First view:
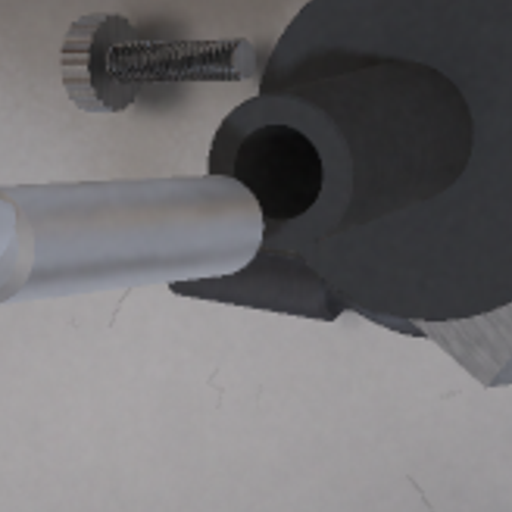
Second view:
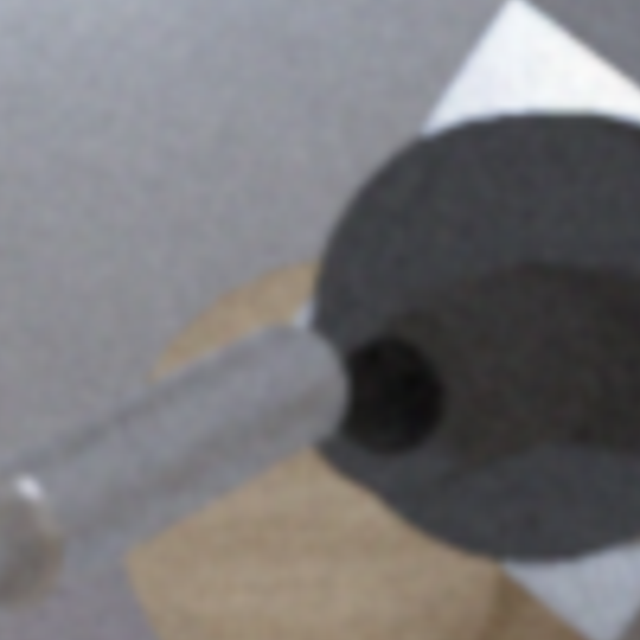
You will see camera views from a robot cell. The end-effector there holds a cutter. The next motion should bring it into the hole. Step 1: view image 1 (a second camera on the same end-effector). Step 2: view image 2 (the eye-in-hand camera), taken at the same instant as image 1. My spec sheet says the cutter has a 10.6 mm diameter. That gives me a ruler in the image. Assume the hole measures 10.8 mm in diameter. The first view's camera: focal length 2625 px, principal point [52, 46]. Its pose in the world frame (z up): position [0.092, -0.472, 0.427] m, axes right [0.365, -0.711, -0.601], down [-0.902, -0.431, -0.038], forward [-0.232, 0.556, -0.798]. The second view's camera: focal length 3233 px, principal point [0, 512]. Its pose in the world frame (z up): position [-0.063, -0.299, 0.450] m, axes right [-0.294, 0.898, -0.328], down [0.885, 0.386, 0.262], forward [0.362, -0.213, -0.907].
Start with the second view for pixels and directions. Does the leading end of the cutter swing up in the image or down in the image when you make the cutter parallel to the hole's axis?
Down
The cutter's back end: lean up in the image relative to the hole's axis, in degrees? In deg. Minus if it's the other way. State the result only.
-6
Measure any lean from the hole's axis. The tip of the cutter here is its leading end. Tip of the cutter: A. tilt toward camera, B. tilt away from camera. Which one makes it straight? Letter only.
B
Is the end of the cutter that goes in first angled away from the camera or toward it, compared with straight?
toward
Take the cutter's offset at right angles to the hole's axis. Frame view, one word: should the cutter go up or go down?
down
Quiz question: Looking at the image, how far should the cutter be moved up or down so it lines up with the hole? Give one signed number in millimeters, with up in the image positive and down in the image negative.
-3 mm
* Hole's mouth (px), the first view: [278, 172]
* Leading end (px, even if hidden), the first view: [221, 224]
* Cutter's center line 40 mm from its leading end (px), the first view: [42, 241]
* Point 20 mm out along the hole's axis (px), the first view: [202, 196]
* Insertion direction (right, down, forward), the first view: [0.47, -0.09, 0.88]
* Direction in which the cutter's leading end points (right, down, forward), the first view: [0.47, 0.02, 0.88]
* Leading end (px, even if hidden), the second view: [291, 383]
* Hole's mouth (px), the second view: [387, 397]
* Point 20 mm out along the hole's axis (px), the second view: [297, 424]
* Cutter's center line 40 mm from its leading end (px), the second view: [72, 502]
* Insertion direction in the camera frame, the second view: [0.48, -0.14, 0.87]
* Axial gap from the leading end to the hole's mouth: 18 mm
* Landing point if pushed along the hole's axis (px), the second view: [372, 360]
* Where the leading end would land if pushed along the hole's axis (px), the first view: [288, 201]
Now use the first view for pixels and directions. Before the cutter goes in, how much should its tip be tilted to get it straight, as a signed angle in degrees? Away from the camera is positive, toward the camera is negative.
-3°
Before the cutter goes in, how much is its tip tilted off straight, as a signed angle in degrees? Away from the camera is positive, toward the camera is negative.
+3°
